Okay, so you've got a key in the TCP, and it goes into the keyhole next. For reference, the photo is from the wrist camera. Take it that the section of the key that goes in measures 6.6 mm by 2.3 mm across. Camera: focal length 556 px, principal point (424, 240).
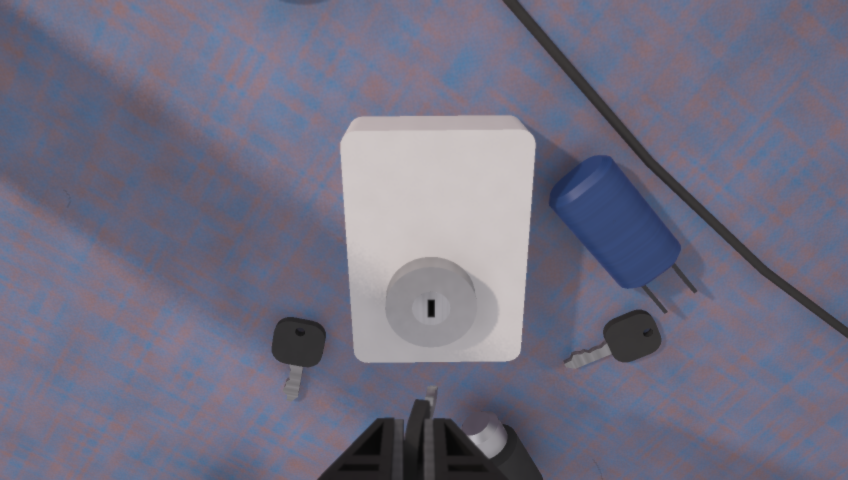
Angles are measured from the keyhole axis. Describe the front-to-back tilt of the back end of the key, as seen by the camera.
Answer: Leaning toward the camera
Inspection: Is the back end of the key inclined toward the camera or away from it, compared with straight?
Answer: The back end is inclined 9° toward the camera.
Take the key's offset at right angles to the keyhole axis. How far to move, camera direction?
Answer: 11.8 mm toward the camera.
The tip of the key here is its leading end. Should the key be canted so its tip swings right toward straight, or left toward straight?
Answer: Left
